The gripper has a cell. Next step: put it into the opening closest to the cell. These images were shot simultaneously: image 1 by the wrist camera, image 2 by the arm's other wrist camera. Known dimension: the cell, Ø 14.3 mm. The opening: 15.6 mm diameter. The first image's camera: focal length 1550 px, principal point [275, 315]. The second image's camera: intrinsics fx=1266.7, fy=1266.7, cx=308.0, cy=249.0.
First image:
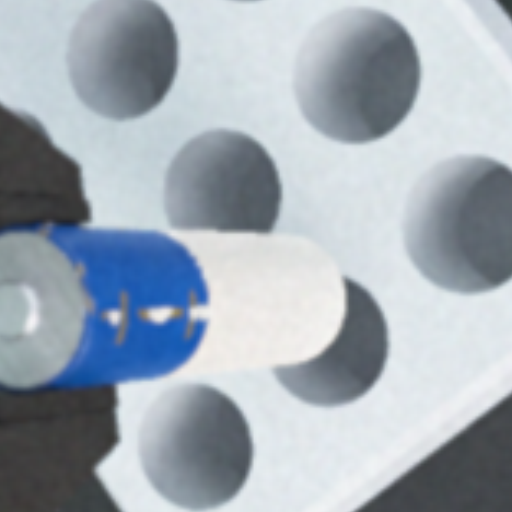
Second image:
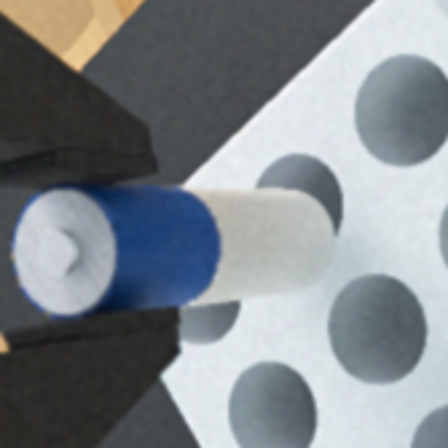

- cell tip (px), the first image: [288, 299]
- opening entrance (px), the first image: [325, 340]
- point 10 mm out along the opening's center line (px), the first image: [291, 346]
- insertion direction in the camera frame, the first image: [0.40, -0.05, 0.92]
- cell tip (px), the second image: [289, 241]
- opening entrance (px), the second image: [296, 206]
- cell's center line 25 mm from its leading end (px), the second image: [193, 246]
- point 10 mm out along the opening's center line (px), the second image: [258, 205]
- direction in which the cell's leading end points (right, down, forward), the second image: [0.46, -0.03, 0.89]
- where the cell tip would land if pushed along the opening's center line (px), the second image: [310, 241]
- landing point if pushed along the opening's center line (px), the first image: [306, 297]
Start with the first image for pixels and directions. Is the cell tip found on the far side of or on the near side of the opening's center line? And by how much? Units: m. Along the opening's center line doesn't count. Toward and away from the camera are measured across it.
0.0016 m to the far side
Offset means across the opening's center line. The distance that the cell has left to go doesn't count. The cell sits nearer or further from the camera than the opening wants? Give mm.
Further, 1.6 mm.
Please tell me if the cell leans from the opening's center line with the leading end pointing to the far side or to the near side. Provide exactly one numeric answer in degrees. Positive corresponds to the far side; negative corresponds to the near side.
-3
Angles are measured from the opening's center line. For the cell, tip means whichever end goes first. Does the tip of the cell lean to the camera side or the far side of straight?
It leans to the camera side, by 3°.
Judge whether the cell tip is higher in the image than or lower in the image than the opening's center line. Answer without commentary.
higher
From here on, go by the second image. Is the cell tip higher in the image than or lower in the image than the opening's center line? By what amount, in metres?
0.0049 m lower
